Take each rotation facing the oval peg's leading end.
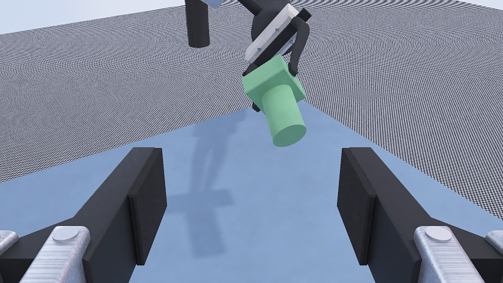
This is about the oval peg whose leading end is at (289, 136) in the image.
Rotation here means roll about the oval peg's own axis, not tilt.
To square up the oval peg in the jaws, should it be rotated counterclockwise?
yes
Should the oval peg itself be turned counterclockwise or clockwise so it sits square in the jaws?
counterclockwise
